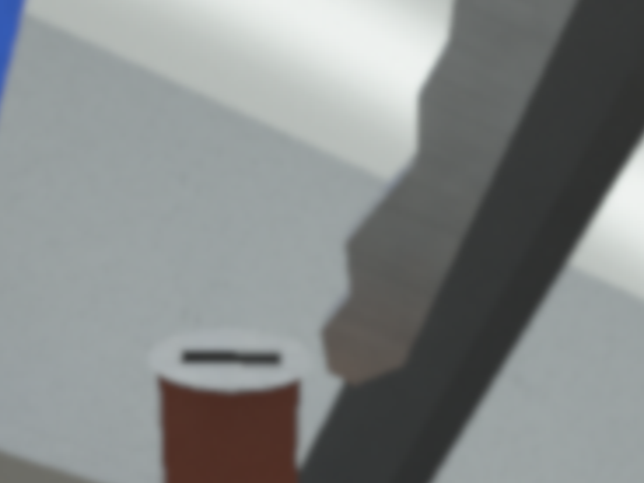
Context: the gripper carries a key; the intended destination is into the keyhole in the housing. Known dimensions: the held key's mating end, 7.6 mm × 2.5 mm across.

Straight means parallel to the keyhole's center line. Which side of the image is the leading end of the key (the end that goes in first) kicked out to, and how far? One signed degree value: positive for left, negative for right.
17°
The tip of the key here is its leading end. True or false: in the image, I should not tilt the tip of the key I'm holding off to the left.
True
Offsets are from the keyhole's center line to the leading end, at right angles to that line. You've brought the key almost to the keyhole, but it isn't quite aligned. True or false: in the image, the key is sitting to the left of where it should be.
False
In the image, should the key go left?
Yes
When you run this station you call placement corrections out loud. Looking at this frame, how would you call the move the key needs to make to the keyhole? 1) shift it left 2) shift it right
1
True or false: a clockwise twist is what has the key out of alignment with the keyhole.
True
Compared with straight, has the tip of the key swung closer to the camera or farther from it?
farther
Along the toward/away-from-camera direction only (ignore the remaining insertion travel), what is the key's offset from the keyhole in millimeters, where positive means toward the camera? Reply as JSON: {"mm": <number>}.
{"mm": 5.7}
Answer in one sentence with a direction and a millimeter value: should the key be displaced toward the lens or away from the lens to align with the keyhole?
It should be displaced 5.7 mm away from the lens.
